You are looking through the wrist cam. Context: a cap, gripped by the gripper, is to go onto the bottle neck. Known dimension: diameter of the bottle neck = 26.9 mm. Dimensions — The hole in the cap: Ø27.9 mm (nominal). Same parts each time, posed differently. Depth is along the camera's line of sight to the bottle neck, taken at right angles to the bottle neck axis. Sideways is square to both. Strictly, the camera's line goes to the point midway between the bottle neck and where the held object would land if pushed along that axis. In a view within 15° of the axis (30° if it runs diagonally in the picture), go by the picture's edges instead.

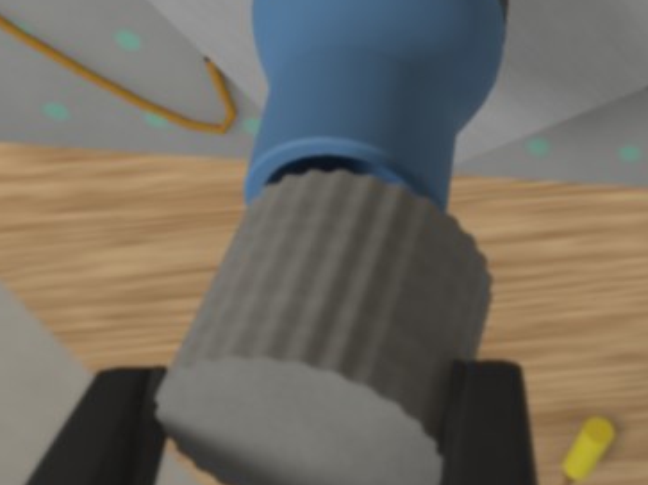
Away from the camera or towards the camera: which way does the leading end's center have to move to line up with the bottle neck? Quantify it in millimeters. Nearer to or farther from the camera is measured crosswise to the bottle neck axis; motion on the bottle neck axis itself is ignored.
away, 5.1 mm
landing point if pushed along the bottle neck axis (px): x=381, y=195

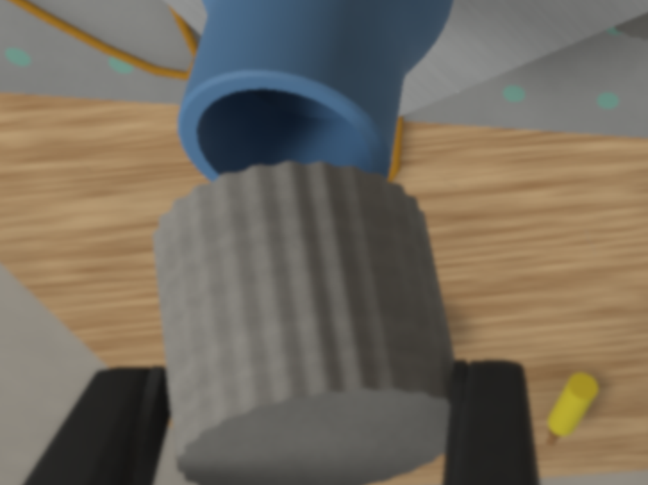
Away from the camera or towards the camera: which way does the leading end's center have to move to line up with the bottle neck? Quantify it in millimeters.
away, 2.3 mm
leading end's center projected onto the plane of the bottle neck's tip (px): x=313, y=147
